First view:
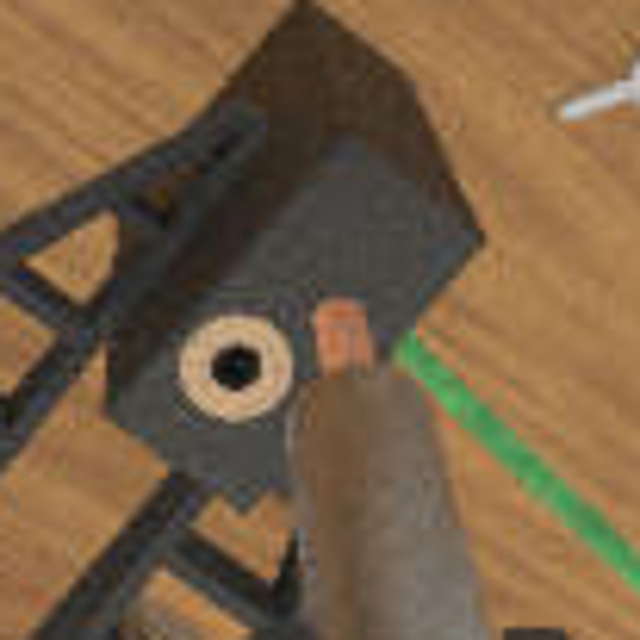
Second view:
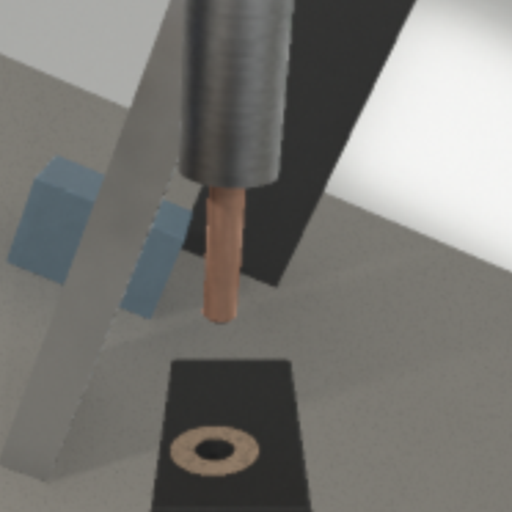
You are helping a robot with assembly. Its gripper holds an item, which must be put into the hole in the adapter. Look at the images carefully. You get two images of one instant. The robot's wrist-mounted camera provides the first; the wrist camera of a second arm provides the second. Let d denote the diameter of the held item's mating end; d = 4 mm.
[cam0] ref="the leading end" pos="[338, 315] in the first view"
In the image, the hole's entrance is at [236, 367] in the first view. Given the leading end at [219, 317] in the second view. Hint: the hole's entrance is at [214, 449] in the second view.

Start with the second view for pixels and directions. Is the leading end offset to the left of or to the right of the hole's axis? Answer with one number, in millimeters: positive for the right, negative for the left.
1
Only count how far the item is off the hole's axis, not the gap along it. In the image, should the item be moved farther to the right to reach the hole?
No
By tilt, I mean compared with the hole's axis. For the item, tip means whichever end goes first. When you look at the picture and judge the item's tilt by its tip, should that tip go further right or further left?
The tip should go further right.
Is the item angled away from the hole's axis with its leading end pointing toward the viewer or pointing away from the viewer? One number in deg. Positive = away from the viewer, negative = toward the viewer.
4
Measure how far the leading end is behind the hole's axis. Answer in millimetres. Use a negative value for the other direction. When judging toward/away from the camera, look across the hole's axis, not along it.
12
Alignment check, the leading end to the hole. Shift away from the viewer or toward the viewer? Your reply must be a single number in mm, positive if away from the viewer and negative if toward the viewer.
-12
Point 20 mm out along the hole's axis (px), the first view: [246, 470]
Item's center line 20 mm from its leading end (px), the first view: [363, 444]
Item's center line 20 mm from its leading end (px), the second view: [229, 153]
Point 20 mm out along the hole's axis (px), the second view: [213, 279]
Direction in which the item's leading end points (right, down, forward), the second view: [-0.06, 0.90, 0.44]
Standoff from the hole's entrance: 11 mm
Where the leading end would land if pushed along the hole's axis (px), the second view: [220, 397]
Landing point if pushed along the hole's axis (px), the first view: [328, 270]
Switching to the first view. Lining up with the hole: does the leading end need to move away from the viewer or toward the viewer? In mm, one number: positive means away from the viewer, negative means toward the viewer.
7
